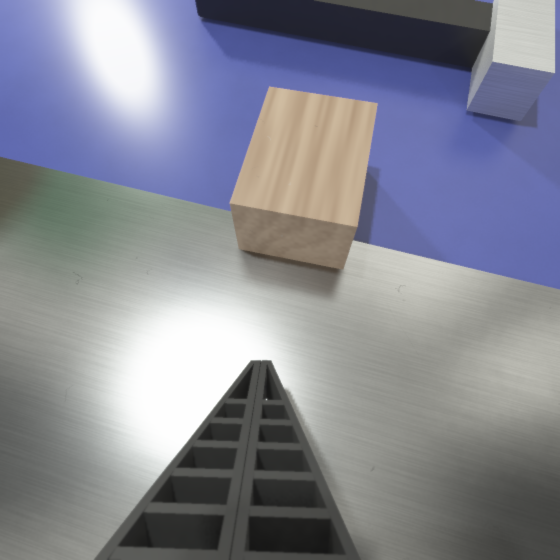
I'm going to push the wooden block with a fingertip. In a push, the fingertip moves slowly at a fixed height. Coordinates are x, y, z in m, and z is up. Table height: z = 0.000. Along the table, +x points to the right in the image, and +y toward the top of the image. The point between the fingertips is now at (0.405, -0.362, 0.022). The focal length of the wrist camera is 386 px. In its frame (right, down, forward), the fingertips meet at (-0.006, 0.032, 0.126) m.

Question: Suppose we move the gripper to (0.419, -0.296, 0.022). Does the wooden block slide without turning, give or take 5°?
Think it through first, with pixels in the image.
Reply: The push goes from (261, 376) to (297, 209).
In the image, it goes mostly up.
The center of mass is at (306, 178). Projected to the push's height, it's at (307, 170).
The push's line passes through the center of mass.
Pushing up, through the center of mass, slides it with almost no turn.
Answer: Yes.
